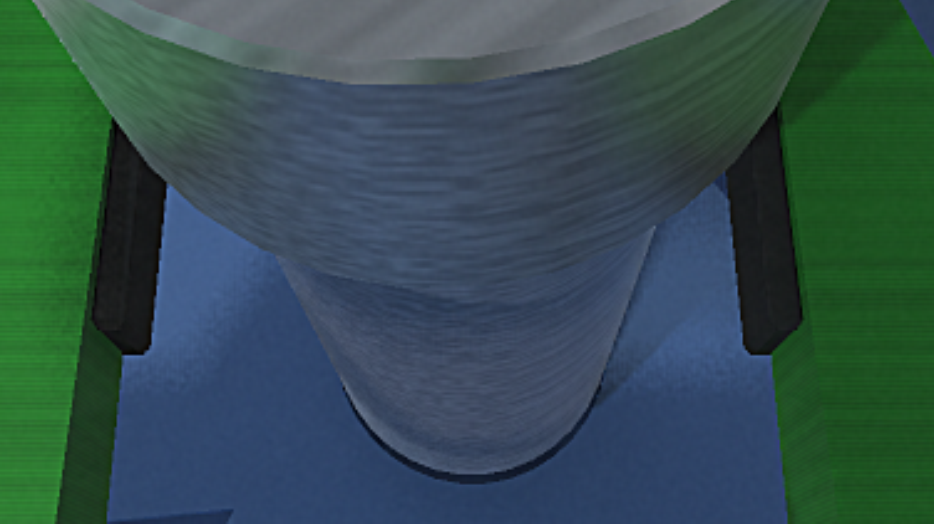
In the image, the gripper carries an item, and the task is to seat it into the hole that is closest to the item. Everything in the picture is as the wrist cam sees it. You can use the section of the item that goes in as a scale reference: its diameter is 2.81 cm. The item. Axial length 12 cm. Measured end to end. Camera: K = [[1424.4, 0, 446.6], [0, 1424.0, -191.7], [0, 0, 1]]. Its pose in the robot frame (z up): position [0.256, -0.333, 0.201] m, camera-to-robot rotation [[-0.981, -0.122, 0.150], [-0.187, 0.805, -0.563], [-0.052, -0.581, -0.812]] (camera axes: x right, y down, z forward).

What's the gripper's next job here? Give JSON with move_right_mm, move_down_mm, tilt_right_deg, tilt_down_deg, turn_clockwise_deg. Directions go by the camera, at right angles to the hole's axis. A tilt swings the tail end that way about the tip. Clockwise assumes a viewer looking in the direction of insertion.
{"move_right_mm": 0.1, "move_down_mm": 0.0, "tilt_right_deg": 2, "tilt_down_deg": 0, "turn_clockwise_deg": 0}
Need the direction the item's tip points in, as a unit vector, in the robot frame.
[0.04, -0.07, -1.00]
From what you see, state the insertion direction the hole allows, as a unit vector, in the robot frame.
[0.06, -0.06, -1.00]
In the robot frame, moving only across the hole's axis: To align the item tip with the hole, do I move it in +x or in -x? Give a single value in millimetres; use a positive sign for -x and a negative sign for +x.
0.1
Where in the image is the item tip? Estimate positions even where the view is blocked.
(471, 328)
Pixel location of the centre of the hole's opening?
(471, 333)
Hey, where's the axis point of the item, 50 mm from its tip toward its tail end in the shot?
(461, 189)
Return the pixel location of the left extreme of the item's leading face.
(355, 329)
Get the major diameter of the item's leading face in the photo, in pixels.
242 px
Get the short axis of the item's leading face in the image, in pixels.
230 px
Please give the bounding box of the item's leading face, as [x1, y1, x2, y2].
[356, 213, 587, 454]
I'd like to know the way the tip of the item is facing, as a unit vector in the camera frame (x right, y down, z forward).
[0.03, 0.52, 0.85]
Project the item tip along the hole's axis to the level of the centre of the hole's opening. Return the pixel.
(470, 333)
